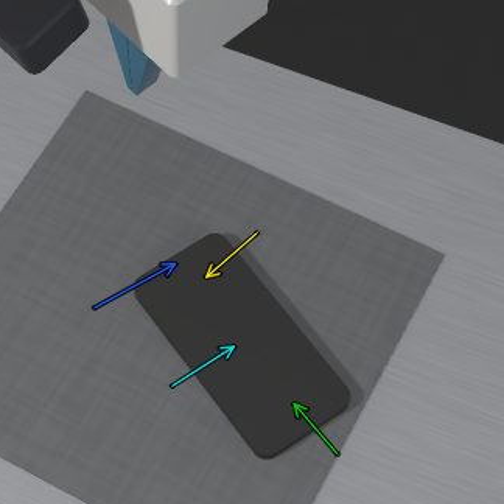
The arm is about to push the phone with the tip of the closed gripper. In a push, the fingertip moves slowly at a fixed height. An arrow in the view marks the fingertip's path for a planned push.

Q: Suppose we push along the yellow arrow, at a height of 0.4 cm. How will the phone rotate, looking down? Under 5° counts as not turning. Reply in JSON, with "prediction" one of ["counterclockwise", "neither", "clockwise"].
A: {"prediction": "counterclockwise"}
